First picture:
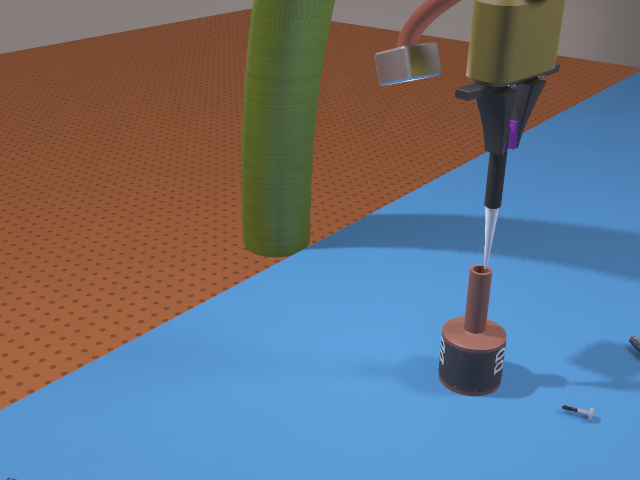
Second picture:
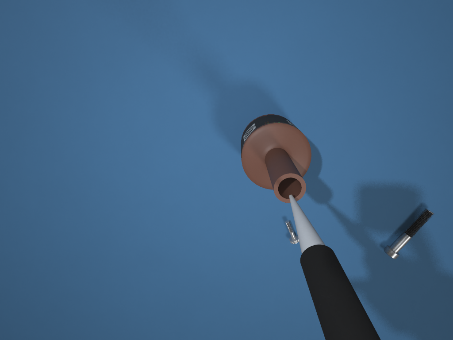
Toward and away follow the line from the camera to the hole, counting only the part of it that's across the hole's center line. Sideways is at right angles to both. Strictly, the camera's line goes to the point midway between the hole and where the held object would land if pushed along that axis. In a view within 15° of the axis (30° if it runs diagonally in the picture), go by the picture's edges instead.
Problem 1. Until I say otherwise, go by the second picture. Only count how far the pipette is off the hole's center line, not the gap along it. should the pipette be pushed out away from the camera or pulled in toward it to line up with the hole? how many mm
pulled in toward the camera, 3.3 mm
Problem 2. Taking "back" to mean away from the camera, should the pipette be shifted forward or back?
forward
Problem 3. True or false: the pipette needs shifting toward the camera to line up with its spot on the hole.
True
